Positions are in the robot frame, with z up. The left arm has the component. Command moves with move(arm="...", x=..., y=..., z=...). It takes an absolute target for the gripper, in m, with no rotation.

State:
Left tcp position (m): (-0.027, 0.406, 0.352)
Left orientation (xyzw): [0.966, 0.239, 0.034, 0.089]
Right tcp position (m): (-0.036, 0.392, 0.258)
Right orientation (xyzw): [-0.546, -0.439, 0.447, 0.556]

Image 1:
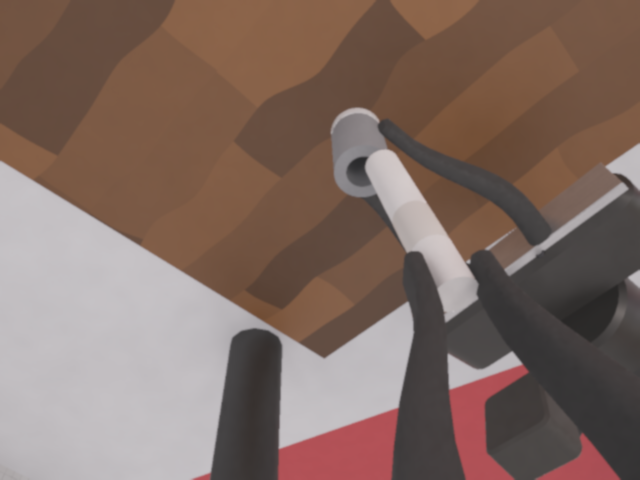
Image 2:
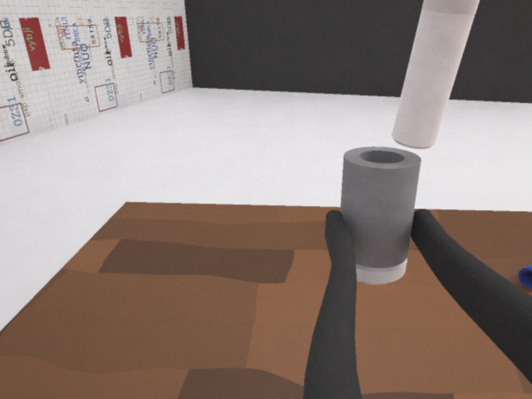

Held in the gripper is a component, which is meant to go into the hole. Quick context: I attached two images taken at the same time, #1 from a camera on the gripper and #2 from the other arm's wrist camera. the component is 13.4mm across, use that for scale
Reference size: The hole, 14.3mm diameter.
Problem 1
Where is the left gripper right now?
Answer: (-0.027, 0.406, 0.352)
